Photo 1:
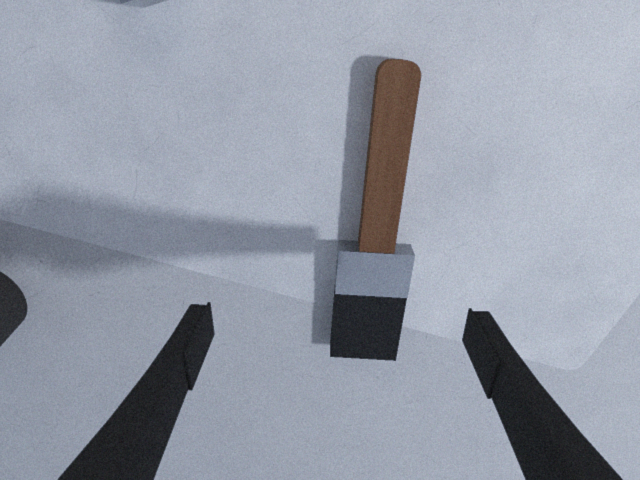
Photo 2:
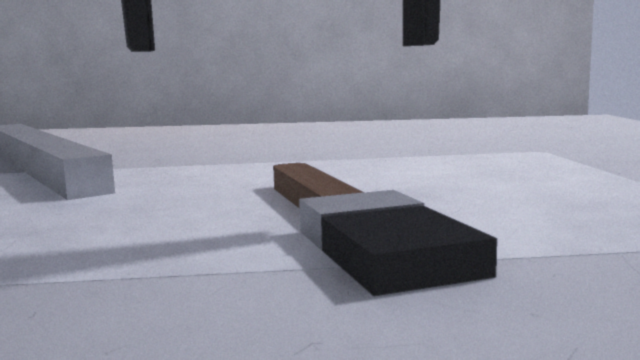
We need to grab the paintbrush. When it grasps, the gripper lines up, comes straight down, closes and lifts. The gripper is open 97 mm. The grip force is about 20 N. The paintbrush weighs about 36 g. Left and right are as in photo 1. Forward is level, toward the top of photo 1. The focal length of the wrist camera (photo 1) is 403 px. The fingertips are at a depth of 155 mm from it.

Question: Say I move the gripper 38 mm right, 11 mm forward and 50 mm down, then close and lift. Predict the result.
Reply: The fingers miss it, and close on air.
